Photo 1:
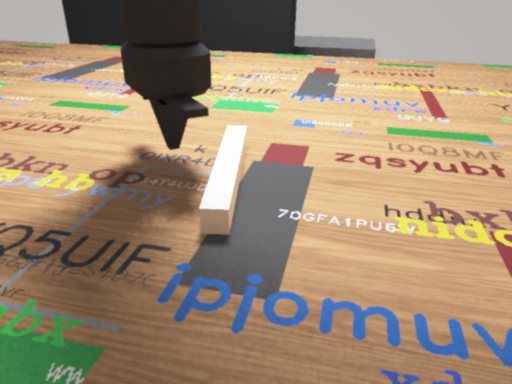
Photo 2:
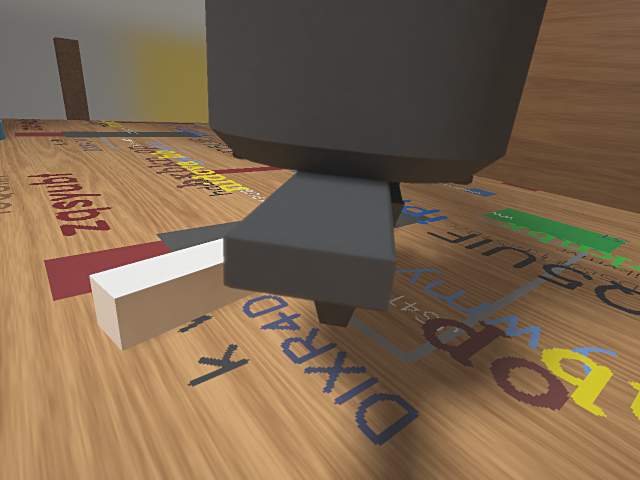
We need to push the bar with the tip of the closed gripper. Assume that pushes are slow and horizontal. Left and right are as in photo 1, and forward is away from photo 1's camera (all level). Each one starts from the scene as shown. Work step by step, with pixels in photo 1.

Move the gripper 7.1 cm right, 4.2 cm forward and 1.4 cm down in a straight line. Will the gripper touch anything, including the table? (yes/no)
Path of the gripper's tip: (173, 147) to (258, 146)
Height above the table: 1.2 cm to -0.2 cm
After 3.7 cm, a finger hits the bar at (224, 136).
Answer: yes

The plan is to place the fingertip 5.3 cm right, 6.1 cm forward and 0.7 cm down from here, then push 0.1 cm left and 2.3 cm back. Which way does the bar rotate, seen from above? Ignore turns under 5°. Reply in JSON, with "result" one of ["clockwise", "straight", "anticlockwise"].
Center of mass: (228, 168)
Path: (240, 132) to (238, 140)
Looking along the push, its line passes 0.1 cm left of the center of mass.
That leaves almost no lever to turn it.
Answer: {"result": "straight"}

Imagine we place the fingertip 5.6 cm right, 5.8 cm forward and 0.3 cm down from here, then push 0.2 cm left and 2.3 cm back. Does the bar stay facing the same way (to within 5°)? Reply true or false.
Center of mass: (228, 168)
Path: (242, 129) to (239, 137)
Looking along the push, its line passes 0.1 cm left of the center of mass.
That leaves almost no lever to turn it.
Answer: true

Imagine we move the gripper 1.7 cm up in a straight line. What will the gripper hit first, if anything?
Path of the gripper's tip: (173, 147) to (171, 128)
Height above the table: 1.2 cm to 2.8 cm
Nothing is in the way.
Answer: Nothing
